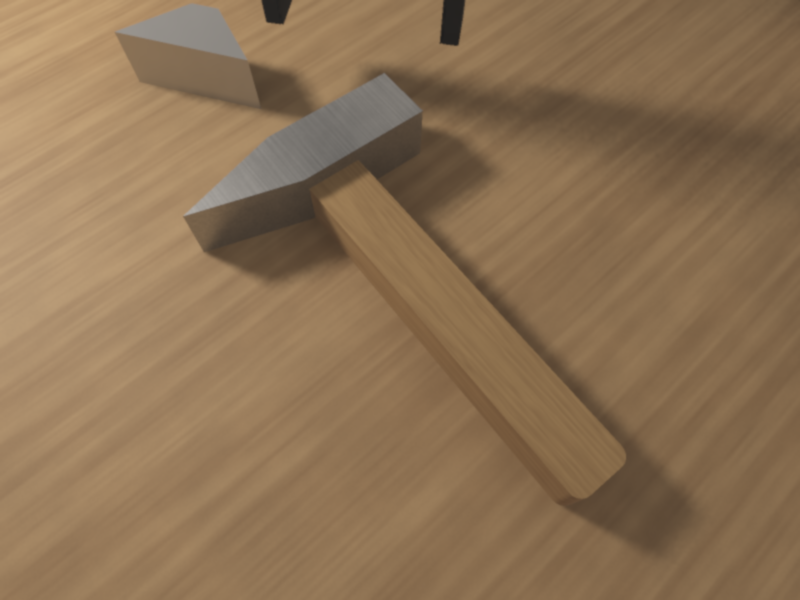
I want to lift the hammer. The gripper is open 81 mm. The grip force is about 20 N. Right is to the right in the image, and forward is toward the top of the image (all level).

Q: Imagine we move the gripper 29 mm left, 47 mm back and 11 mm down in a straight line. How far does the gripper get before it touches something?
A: About 22 mm
